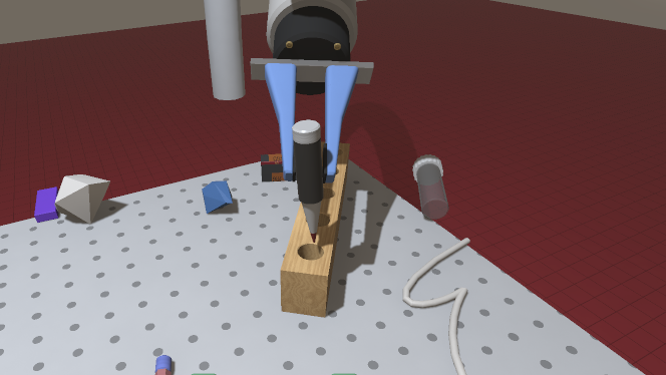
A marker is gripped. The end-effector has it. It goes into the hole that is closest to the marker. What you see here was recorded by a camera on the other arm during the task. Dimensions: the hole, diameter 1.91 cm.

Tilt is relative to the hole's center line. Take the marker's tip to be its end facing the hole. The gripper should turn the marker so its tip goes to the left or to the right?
So the tip goes to the left.
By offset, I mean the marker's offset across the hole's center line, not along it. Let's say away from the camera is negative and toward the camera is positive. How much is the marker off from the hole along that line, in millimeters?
-2.4 mm
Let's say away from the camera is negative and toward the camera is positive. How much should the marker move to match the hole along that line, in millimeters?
+2.4 mm
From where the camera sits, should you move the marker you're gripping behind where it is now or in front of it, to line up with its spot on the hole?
In front
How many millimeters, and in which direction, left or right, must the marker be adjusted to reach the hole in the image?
2.2 mm, left
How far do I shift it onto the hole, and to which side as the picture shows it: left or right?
2.2 mm to the left
